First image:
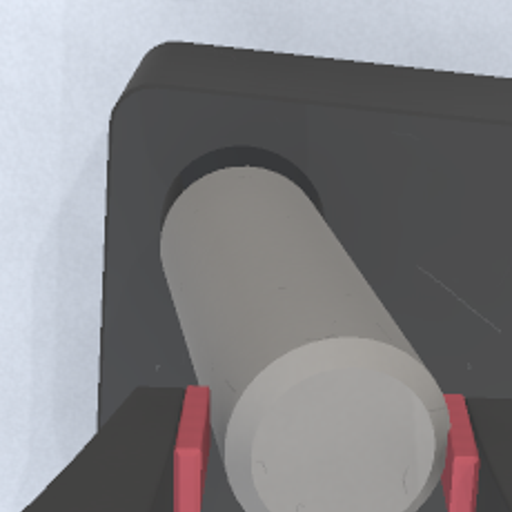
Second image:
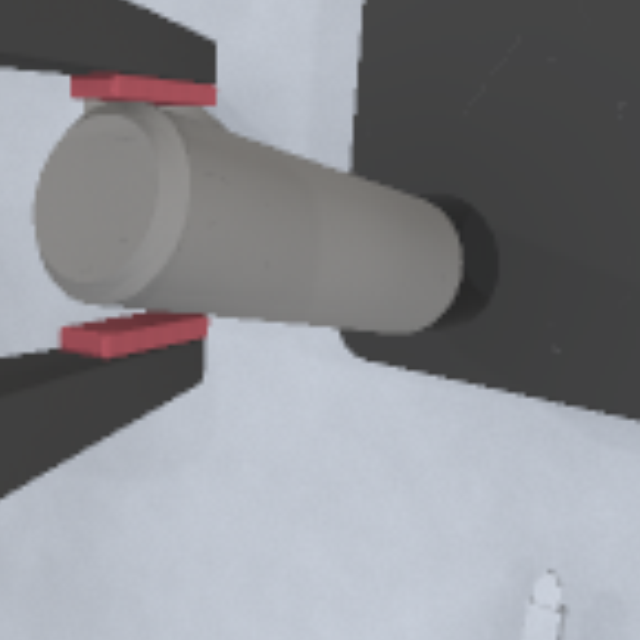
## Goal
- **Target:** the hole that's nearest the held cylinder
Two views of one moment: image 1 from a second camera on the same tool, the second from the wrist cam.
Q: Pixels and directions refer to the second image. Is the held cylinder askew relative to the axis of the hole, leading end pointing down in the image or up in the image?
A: Down

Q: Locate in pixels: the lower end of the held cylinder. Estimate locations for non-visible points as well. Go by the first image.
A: (240, 241)

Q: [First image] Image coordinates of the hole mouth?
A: (243, 227)

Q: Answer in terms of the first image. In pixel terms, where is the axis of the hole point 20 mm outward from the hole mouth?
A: (237, 274)

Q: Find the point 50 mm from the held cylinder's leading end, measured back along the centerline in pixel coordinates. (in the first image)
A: (314, 393)

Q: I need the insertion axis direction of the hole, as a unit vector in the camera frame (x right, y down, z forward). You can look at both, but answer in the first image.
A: [-0.08, -0.39, 0.92]

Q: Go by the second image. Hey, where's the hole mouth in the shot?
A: (435, 261)

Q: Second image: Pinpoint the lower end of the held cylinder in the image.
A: (406, 265)

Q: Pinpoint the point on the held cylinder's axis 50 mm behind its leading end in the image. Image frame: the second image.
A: (189, 217)

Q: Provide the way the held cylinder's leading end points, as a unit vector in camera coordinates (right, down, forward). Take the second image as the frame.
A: [0.50, 0.22, 0.83]

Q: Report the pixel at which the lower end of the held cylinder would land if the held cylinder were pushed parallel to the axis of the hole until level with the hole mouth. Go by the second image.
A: (432, 261)

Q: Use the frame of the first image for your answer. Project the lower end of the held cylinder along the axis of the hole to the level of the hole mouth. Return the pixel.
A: (243, 222)
